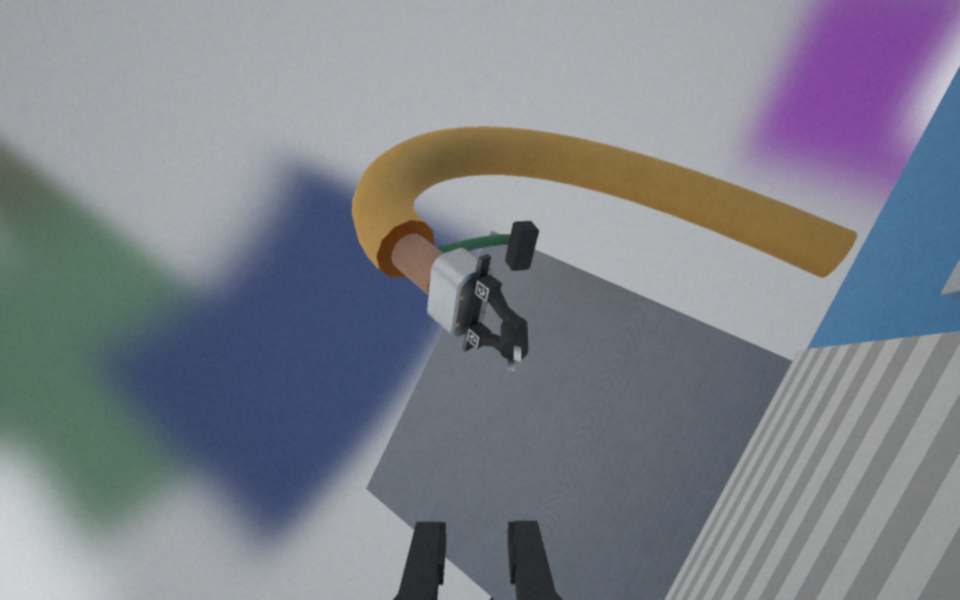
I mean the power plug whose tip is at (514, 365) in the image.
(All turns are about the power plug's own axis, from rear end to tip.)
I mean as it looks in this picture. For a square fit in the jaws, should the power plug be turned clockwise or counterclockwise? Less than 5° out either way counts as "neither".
counterclockwise

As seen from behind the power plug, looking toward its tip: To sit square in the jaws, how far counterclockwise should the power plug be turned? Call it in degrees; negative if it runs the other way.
-13
